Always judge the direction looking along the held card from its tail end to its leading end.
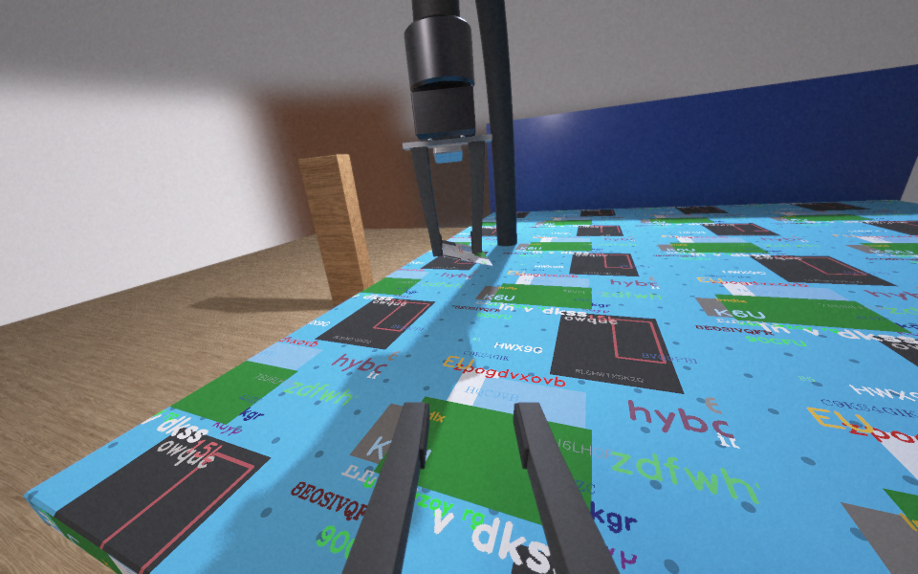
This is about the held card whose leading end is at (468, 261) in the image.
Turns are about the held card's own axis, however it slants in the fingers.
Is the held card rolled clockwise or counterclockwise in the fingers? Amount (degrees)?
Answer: 18 degrees counterclockwise

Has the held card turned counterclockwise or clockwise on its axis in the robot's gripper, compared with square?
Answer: counterclockwise
